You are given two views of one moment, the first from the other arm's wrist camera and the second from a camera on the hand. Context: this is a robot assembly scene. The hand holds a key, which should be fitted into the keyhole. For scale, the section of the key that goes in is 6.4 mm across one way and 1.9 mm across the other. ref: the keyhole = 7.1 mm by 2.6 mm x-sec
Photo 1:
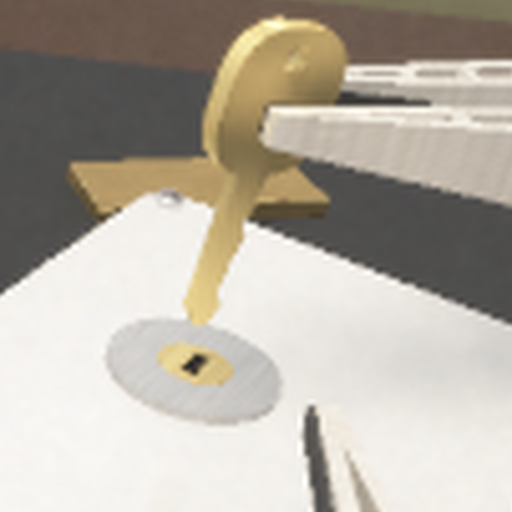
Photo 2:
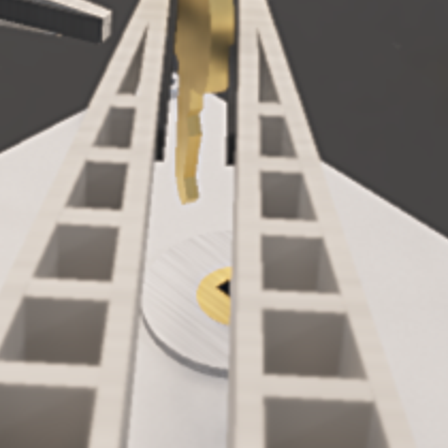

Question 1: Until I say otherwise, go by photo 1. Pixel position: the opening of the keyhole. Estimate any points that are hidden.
(195,364)
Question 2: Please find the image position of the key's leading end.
(196,322)
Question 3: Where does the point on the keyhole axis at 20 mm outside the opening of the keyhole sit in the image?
(226,252)
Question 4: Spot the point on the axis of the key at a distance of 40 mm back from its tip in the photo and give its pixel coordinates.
(287,65)
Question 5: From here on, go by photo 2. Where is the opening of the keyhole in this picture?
(238,295)
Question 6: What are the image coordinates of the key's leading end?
(186,199)
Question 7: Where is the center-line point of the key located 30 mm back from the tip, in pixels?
(194,35)
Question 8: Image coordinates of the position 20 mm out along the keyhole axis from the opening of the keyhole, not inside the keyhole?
(246,189)
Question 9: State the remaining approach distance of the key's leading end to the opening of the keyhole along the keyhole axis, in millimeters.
12.6 mm
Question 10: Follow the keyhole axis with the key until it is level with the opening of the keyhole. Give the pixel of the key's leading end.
(183,264)
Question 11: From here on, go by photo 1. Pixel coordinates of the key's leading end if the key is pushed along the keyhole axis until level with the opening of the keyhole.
(177,393)
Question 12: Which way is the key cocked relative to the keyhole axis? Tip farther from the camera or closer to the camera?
Closer
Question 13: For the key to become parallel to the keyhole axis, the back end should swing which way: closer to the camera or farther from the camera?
Closer
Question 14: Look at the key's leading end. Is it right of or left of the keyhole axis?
Left
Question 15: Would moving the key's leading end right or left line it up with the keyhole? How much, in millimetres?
Right, 1.5 mm
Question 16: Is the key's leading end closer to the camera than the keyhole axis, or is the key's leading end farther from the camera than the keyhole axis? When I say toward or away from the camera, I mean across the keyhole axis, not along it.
Closer
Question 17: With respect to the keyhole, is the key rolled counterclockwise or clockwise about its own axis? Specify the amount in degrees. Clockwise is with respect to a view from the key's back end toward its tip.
Clockwise, 27°
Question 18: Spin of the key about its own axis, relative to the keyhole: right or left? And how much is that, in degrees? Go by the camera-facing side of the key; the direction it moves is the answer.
Left, 27°
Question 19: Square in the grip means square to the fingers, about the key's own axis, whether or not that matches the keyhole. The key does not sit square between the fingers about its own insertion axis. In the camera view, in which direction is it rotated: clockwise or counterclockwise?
Counterclockwise
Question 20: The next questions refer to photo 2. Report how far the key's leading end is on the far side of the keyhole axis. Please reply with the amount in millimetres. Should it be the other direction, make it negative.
6.0
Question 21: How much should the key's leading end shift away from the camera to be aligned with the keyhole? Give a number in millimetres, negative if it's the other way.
-6.0
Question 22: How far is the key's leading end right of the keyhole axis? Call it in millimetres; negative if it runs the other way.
-8.4
